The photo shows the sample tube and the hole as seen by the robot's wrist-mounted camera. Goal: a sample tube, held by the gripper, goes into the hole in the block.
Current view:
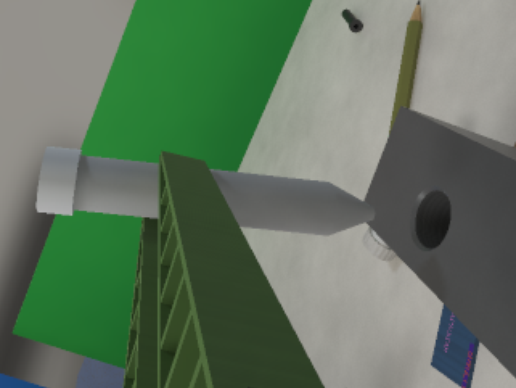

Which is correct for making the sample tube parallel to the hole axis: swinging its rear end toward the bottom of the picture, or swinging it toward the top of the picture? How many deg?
13 degrees up
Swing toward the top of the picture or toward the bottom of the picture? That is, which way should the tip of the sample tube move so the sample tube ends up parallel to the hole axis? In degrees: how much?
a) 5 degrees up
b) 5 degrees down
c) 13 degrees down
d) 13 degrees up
c
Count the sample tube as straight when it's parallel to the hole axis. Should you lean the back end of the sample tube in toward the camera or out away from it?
toward
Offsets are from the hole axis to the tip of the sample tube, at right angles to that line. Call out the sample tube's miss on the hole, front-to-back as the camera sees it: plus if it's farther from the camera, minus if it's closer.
-5.2 mm
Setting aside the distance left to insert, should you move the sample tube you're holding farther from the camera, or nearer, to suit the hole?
Farther
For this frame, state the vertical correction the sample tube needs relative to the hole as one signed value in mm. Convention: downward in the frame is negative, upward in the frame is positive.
+5.0 mm
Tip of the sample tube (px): (372,213)
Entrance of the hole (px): (429,217)
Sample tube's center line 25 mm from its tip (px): (300,205)
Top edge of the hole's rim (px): (436,189)
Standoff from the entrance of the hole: 23.8 mm
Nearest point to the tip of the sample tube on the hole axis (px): (368,196)
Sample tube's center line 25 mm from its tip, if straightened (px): (304,189)
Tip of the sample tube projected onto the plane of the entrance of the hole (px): (435,235)
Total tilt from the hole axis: 13 degrees
